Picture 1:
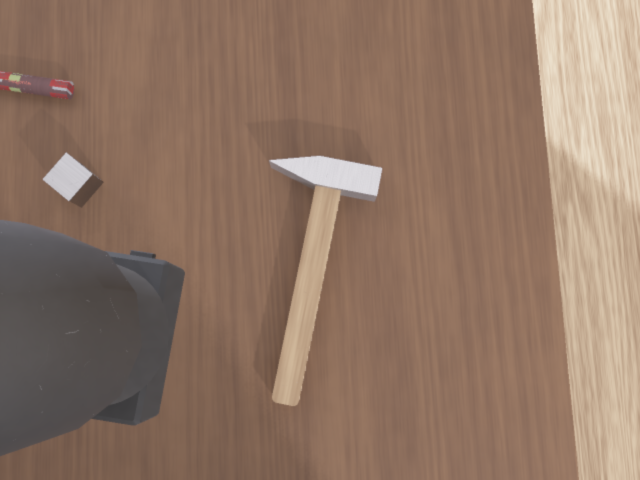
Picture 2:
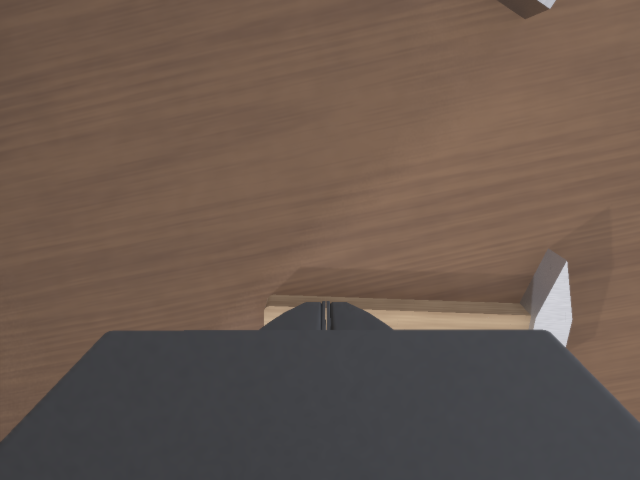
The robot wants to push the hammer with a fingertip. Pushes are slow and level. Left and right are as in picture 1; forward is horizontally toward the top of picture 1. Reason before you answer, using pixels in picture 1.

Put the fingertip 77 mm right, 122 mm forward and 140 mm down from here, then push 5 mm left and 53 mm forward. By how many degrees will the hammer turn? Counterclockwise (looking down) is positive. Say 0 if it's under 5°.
Center of mass: [331, 189]
Path: [290, 191] to [285, 131]
Looking along the push, its line passes 36 mm left of the center of mass.
Pushing on the left turns it clockwise.
Answer: -29
